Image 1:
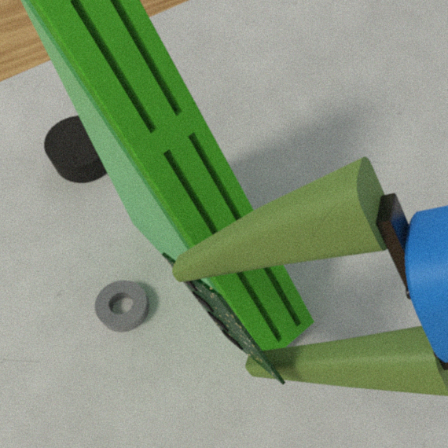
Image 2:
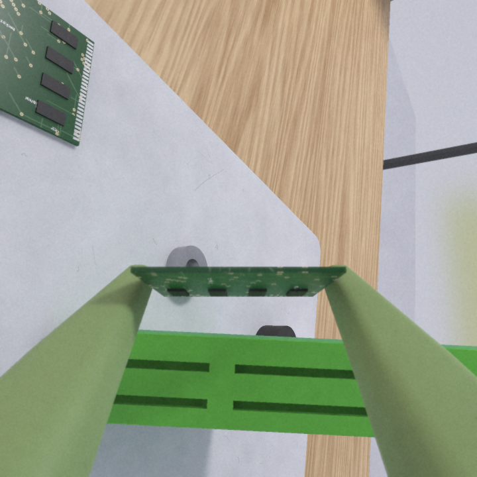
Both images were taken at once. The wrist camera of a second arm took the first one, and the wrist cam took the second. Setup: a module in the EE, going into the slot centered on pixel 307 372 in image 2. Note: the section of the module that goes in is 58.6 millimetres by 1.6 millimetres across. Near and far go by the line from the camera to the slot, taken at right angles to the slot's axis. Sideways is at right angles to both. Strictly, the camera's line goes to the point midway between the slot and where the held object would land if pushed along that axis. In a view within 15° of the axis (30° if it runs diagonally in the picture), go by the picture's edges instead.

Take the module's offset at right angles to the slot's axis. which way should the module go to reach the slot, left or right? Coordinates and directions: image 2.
right
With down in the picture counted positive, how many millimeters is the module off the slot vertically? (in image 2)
-30.2 mm
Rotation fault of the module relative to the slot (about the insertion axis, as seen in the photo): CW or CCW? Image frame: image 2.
CCW
